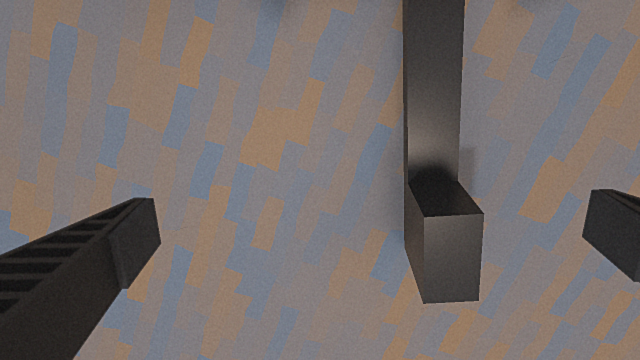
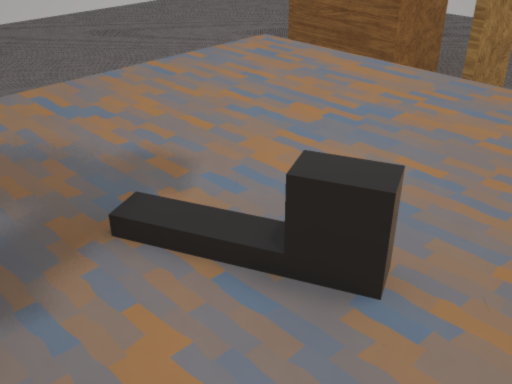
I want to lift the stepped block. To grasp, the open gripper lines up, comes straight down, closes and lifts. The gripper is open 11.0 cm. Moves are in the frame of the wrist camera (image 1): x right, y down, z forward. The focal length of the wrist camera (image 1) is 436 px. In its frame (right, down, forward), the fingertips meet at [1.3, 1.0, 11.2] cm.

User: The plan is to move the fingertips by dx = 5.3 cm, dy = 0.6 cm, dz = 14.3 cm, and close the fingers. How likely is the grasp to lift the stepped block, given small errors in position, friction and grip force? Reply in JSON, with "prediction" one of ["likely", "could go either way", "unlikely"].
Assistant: {"prediction": "likely"}

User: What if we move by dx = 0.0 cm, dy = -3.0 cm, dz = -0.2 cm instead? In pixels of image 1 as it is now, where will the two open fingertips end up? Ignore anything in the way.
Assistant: [155, 105] and [592, 94]

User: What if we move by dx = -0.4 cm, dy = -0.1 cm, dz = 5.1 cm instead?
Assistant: [197, 204] and [491, 199]

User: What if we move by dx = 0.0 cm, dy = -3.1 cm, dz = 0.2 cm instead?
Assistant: [160, 102] and [581, 92]

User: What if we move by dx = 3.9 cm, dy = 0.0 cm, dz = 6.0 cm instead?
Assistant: [312, 206] and [591, 201]
